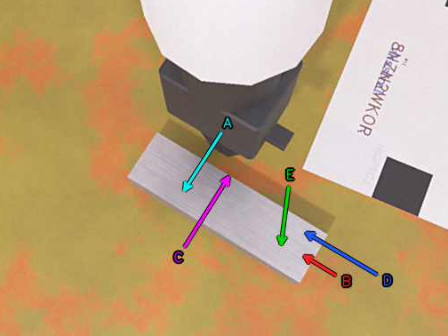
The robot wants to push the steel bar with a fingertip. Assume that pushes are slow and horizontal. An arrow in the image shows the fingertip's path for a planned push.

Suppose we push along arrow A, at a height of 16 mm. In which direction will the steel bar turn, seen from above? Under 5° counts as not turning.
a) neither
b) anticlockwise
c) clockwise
b

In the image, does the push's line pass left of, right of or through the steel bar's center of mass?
Left of it

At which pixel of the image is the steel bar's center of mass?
(225, 208)

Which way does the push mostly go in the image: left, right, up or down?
down

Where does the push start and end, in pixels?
From (221, 133) to (184, 190)
